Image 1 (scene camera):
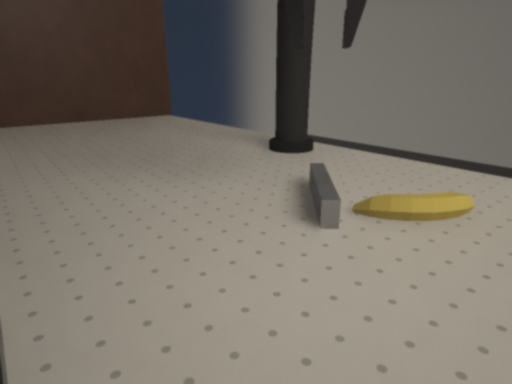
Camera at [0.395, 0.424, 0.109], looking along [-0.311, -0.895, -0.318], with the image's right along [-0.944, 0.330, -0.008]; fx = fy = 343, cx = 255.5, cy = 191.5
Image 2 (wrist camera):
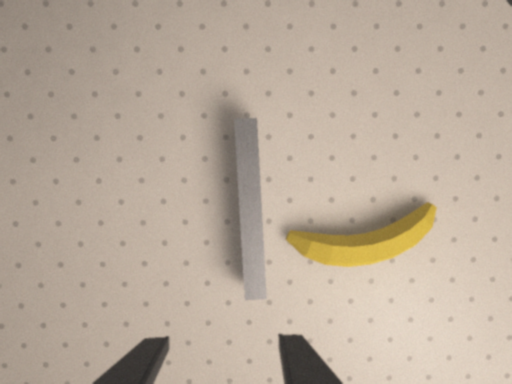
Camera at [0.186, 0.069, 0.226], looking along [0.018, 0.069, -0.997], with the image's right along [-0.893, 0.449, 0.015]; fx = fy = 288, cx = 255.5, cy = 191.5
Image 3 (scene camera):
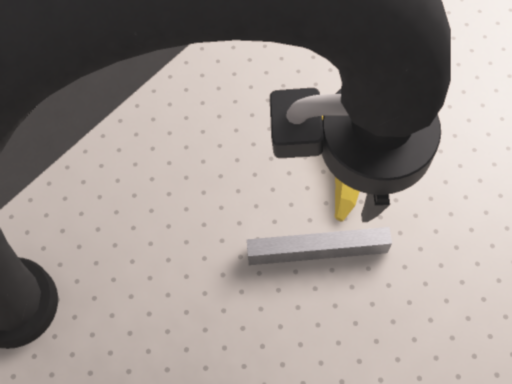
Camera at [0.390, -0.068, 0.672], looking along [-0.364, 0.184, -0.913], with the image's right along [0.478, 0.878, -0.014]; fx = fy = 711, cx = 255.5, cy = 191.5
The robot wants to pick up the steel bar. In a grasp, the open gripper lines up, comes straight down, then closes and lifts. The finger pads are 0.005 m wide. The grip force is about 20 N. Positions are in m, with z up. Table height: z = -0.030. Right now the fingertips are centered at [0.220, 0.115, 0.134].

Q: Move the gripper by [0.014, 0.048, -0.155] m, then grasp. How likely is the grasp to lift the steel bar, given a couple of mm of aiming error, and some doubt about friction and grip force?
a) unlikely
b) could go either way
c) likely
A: b

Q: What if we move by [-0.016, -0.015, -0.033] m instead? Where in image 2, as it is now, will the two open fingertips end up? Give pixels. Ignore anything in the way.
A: [206, 253] and [287, 252]

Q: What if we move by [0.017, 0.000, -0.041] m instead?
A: [162, 306] and [238, 305]

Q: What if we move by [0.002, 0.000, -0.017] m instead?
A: [178, 318] and [270, 316]

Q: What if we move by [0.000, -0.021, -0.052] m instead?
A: [179, 247] and [250, 245]

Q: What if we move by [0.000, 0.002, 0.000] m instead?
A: [173, 348] and [281, 345]

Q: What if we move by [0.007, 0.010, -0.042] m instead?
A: [191, 313] and [266, 312]

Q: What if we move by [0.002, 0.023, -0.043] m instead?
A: [213, 331] and [286, 329]
